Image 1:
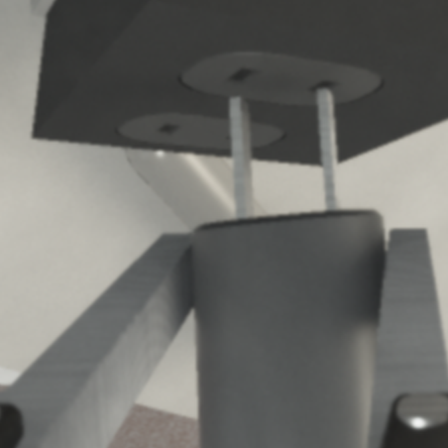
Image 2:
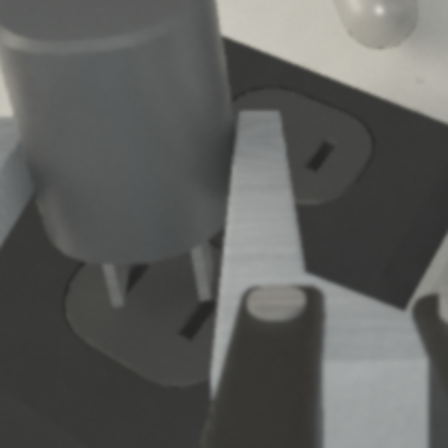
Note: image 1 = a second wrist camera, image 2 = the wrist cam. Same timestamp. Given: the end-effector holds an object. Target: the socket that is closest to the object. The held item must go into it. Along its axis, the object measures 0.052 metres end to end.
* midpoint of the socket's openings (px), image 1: (282, 82)
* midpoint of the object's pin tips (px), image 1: (281, 94)
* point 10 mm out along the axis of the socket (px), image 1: (280, 148)
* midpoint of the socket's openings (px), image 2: (164, 296)
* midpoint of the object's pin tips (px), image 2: (164, 287)
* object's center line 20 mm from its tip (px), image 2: (142, 185)
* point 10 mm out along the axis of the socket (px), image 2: (158, 253)
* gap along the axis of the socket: 1.8 mm
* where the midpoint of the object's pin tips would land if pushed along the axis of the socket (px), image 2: (165, 295)
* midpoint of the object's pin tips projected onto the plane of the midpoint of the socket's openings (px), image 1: (282, 83)

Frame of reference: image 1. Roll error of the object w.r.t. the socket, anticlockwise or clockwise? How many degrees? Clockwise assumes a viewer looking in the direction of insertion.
anticlockwise, 32°

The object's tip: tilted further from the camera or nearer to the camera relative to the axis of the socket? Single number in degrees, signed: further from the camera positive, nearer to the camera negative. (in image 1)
-5

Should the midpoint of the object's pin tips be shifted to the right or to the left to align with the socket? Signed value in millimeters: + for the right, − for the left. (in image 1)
+0.1

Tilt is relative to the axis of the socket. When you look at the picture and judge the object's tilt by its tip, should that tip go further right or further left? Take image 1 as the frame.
The tip should go further right.

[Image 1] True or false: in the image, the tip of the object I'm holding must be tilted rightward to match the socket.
True
